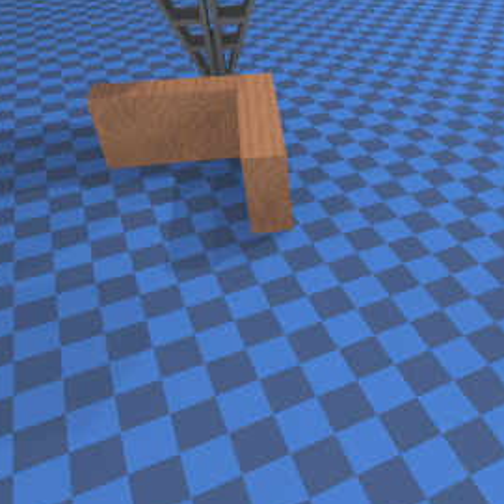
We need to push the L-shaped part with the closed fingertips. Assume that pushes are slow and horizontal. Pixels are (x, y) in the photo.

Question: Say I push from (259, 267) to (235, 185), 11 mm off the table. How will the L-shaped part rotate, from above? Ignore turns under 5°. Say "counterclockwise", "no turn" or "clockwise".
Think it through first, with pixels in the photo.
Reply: In the photo, it goes mostly up.
The center of mass is at (220, 134). Projected to the push's height, it's at (222, 144).
The push's line passes through the center of mass.
Pushing up, through the center of mass, slides it with almost no turn.
Answer: no turn
